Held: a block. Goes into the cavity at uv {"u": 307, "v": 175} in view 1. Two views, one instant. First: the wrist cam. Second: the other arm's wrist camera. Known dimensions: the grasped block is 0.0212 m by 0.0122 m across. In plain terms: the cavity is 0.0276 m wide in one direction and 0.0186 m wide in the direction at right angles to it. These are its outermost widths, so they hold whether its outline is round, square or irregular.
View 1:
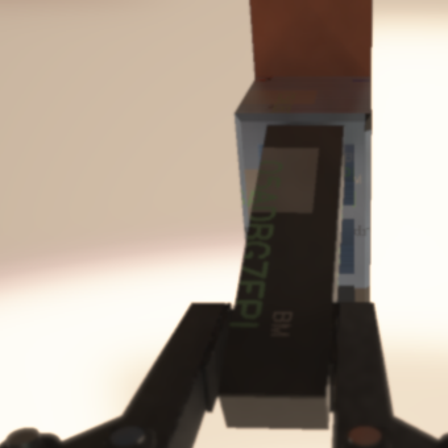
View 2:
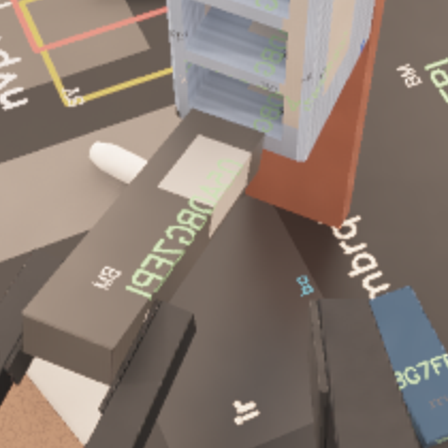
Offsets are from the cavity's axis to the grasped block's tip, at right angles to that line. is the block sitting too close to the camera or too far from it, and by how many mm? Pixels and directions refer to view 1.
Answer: too close to the camera, 11 mm

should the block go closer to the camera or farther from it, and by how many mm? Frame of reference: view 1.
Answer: farther from the camera, 11 mm

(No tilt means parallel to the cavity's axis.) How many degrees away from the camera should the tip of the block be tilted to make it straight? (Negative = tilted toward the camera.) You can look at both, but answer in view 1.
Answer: 19.2°

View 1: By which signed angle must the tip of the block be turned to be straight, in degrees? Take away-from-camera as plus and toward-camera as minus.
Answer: +19.2°
